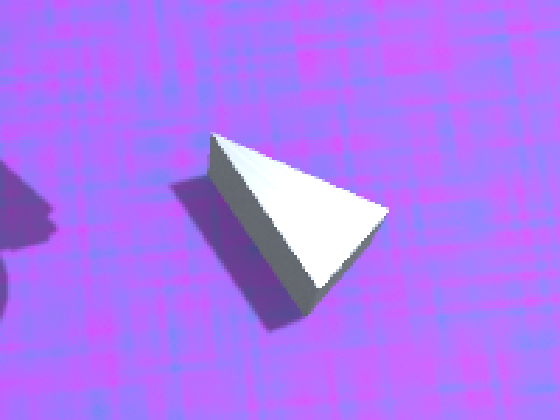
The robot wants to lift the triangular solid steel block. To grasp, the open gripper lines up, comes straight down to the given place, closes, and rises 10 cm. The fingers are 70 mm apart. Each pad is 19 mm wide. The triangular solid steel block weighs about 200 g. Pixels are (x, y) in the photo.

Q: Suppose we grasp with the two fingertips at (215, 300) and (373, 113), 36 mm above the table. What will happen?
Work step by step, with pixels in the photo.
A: Way in: clear.
Between the pads: nothing. They close 5 mm short of it.
Answer: The fingers miss it, and close on air.
